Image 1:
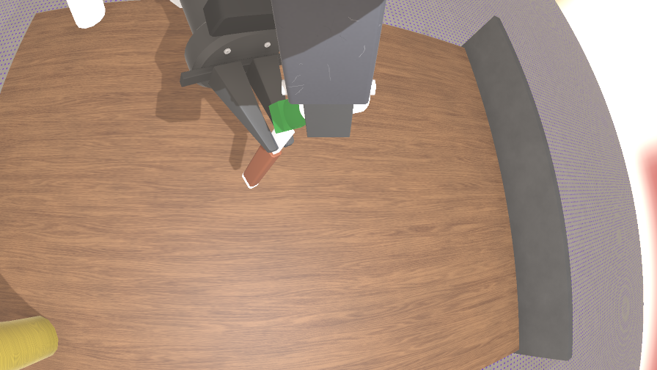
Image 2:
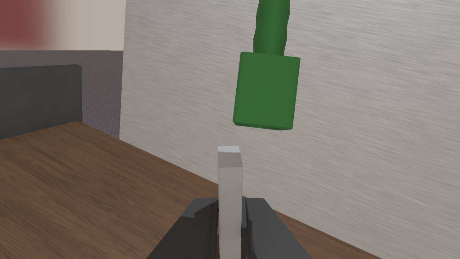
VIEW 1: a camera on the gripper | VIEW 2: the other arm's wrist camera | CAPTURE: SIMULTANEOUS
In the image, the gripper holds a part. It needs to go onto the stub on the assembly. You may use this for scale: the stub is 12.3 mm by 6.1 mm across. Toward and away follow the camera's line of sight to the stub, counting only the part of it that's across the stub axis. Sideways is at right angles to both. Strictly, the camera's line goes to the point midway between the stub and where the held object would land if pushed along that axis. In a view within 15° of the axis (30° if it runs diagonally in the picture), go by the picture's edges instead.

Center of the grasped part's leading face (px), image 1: (280, 117)
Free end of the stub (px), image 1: (287, 126)
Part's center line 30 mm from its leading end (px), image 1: (301, 110)
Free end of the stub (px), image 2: (229, 155)
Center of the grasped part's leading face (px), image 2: (259, 127)
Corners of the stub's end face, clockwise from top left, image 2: (217, 146), (238, 145), (243, 167), (218, 167)
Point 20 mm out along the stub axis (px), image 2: (229, 81)
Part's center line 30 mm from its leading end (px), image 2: (273, 4)
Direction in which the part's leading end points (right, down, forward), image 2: [-0.12, 0.99, -0.02]
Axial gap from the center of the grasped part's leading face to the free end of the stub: 10 mm
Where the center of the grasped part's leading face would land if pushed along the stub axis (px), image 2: (257, 162)
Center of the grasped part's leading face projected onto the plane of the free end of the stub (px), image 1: (275, 124)
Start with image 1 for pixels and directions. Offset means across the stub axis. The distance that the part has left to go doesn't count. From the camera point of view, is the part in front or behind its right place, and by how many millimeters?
In front, 4 mm
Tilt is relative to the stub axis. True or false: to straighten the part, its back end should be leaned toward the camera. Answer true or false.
false
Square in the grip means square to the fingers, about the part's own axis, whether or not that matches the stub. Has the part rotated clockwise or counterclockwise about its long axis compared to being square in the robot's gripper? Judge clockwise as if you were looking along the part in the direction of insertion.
Counterclockwise
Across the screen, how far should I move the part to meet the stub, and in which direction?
7 mm to the right
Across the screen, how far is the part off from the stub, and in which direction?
7 mm to the left
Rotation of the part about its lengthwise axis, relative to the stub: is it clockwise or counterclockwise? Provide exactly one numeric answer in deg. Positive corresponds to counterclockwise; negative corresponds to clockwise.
-7
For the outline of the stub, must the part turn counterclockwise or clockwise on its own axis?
Counterclockwise
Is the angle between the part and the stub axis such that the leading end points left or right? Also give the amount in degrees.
Left, 15 degrees
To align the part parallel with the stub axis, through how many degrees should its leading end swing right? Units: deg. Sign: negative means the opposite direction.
15
